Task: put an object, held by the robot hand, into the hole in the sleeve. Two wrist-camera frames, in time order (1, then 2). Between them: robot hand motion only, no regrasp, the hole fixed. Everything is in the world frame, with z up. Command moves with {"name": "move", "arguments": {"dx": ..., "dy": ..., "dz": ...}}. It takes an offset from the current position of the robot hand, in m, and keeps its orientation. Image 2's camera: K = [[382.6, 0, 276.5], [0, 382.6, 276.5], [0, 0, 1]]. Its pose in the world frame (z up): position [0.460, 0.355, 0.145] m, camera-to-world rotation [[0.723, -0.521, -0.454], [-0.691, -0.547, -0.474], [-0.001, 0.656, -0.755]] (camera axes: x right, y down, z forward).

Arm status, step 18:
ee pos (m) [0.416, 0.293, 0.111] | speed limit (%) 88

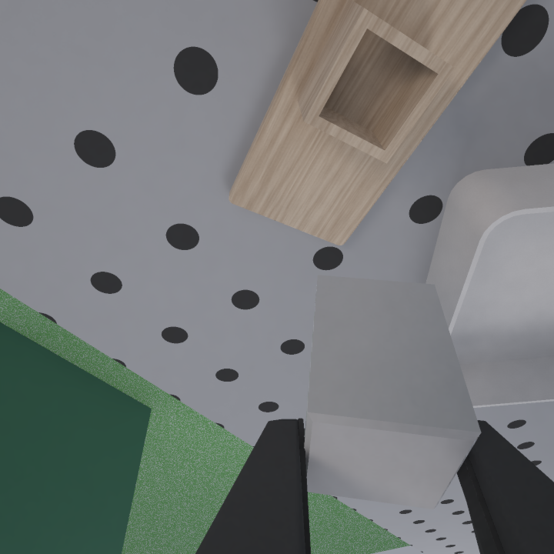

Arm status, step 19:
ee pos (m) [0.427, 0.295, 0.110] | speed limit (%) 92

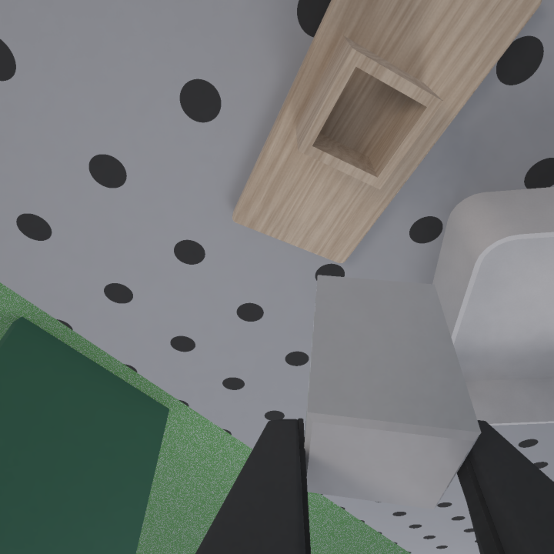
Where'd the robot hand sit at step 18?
[0.416, 0.293, 0.111]

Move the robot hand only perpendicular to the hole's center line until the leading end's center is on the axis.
{"name": "move", "arguments": {"dx": 0.021, "dy": 0.007, "dz": 0.000}}

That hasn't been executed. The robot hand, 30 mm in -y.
{"name": "move", "arguments": {"dx": 0.000, "dy": -0.030, "dz": 0.000}}
